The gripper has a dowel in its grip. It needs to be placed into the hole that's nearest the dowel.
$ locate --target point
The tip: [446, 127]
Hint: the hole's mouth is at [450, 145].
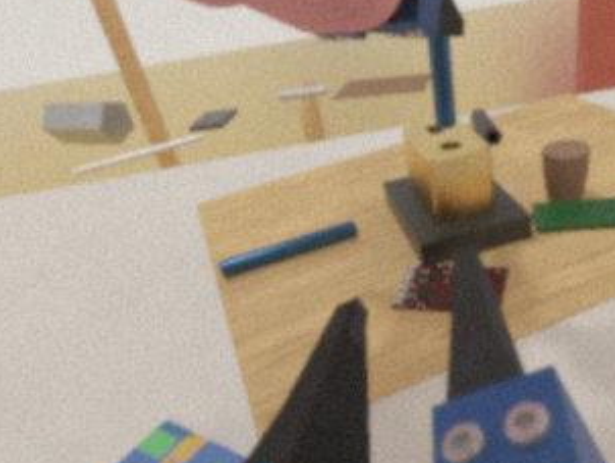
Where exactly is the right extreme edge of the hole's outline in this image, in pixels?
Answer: [461, 144]
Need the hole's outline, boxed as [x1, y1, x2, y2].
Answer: [439, 141, 461, 150]
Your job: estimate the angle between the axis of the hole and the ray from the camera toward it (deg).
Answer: 68
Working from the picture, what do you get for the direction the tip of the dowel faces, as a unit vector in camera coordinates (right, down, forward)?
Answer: [0.11, 0.89, 0.43]
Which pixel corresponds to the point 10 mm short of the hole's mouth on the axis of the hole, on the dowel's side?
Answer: [448, 125]
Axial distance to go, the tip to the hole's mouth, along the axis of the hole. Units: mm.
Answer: 8.7 mm
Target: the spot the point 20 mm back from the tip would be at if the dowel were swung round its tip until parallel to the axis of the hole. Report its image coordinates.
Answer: [441, 83]
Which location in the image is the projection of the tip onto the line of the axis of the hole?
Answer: [448, 127]
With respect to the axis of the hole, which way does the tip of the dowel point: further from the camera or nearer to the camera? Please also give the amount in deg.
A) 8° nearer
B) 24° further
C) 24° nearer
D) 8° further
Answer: A
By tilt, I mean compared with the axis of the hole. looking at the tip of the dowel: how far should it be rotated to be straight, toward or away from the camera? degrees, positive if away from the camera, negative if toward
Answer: +8°
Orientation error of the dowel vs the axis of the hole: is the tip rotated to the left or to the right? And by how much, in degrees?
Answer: 1° left
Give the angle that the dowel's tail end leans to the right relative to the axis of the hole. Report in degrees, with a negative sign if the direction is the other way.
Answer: 1
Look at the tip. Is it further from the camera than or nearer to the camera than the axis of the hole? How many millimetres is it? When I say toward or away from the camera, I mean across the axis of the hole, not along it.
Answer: Hard to tell from this view: probably between 3.0 mm nearer and 8.0 mm further. I'd look again from closer, or from another side.
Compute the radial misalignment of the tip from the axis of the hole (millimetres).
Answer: 1.5
